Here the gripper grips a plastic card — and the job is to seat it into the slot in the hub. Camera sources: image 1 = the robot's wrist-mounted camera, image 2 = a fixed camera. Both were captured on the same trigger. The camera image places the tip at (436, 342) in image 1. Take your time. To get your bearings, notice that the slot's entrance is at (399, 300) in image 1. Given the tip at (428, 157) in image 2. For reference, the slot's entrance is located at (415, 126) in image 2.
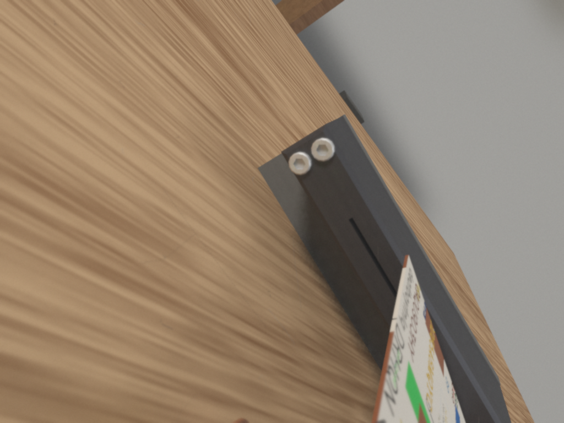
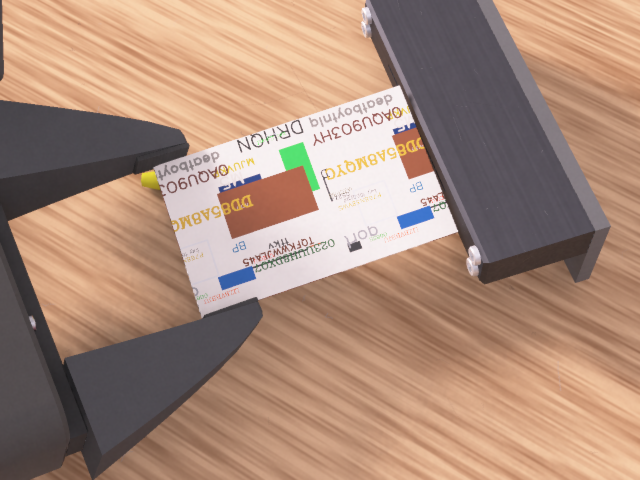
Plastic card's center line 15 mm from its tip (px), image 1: (435, 374)
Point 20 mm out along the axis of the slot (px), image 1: (397, 336)
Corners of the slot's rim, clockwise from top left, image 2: (389, 66), (444, 188), (444, 190), (389, 68)
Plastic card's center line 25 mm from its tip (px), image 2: (356, 181)
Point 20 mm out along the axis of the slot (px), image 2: (359, 142)
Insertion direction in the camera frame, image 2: [0.95, -0.28, 0.14]
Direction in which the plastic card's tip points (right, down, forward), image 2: [0.94, -0.32, 0.07]
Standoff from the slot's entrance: 1 mm
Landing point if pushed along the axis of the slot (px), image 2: (432, 156)
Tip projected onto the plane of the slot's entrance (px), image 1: (436, 339)
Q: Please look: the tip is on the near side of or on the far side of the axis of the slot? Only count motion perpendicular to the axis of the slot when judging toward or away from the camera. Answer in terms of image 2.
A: Near side
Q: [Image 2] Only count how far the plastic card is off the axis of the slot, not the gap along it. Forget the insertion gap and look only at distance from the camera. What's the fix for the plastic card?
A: Move it away from the camera.
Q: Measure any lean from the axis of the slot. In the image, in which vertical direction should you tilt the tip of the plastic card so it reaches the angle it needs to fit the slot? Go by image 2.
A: Down
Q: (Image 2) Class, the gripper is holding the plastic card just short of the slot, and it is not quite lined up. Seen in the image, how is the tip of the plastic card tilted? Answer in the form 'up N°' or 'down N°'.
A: up 2°
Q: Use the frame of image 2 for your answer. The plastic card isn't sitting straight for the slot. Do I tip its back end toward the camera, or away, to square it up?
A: Toward
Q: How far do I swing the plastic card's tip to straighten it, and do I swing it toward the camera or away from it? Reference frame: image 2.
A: 4°, away from the camera
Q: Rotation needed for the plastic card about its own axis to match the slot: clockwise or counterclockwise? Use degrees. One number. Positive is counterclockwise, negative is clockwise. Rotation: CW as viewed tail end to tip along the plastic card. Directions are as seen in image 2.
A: 11
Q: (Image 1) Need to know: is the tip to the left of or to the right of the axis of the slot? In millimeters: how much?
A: Right, 10 mm
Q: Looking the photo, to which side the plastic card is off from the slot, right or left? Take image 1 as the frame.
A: Right
